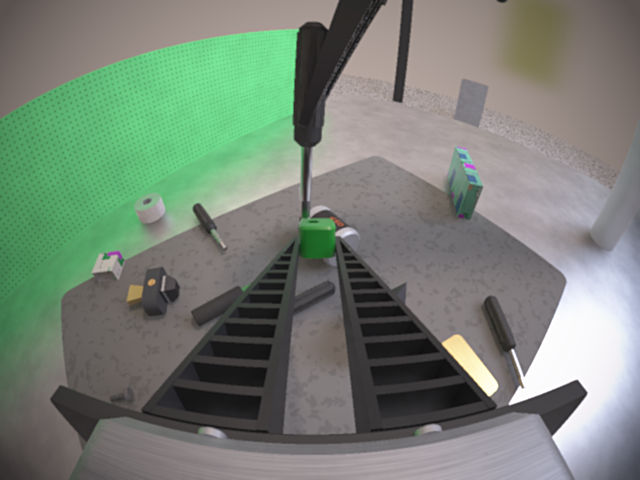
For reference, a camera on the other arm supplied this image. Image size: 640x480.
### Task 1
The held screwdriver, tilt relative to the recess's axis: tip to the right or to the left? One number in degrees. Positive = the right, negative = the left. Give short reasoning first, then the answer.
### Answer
Tip at x=304, y=216
50 mm back along its center line: x=308, y=121
If it were straight, that would be at x=303, y=121
The difference has a component of 5.4 px to the right
At about 2.05 px/mm, that's 5.4 / 2.05 = 2.6 mm
Its back end leans asin(2.6 / 50) = 3° that way, so its tip points to the left
Answer: -3
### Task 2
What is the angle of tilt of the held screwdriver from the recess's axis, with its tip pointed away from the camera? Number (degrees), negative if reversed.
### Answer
12
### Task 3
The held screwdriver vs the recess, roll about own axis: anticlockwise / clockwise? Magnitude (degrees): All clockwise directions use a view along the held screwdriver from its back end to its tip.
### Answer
Unclear from this view: probably between 18° clockwise and 25° anticlockwise. I'd look again from closer, or from another side.
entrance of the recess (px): x=313, y=221
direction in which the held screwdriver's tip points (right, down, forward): [-0.06, 0.87, 0.48]
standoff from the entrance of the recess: 2.1 mm
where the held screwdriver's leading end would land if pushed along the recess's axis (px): x=304, y=220
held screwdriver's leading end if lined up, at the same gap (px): x=313, y=217
